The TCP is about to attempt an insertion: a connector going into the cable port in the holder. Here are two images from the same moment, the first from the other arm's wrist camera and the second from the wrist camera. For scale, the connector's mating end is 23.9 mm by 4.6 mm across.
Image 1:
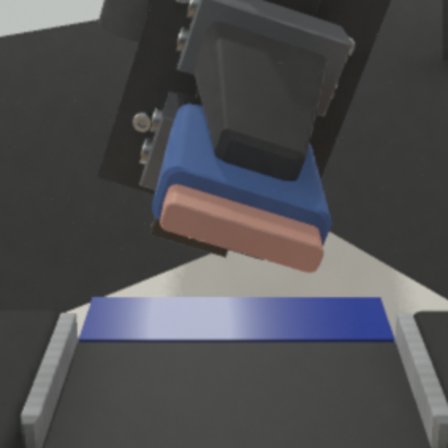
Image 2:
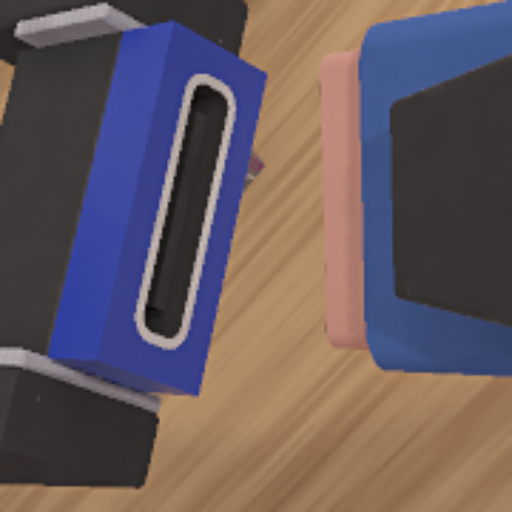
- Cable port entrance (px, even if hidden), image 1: [236, 348]
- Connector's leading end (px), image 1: [242, 239]
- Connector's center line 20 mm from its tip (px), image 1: [241, 177]
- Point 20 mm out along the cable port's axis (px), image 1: [236, 252]
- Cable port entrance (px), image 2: [186, 209]
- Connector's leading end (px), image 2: [339, 201]
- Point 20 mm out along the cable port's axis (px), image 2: [354, 199]
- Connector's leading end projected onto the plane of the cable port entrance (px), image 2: [169, 211]
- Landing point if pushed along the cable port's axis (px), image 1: [243, 332]
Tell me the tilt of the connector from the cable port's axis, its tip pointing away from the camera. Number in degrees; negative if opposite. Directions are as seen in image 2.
0
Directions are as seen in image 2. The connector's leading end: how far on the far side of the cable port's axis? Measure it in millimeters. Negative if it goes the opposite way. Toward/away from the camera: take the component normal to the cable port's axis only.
-2.2
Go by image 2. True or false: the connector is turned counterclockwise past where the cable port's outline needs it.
True
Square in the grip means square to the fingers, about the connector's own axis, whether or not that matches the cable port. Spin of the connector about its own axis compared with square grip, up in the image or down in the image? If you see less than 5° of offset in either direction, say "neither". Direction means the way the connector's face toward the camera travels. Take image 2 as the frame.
neither
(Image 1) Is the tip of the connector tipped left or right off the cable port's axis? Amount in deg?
0°
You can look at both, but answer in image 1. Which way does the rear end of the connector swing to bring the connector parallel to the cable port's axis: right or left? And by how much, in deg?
0°
